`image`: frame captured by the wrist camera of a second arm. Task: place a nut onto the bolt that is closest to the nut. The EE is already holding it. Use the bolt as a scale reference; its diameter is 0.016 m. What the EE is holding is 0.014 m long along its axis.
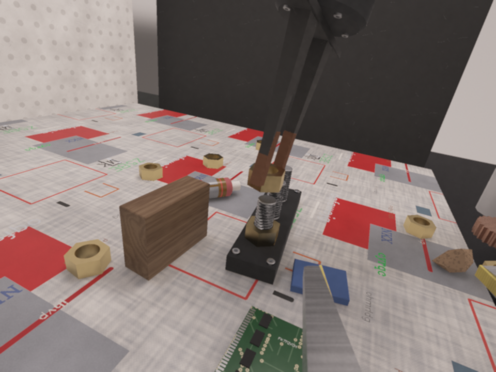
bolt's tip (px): (267, 199)
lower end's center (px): (265, 185)
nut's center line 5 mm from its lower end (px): (265, 179)
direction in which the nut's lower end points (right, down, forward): [-0.11, 0.89, 0.43]
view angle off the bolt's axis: 62°
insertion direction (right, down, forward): [-0.11, 0.89, 0.43]
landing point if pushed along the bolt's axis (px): (263, 197)
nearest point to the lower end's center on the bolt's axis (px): (269, 186)
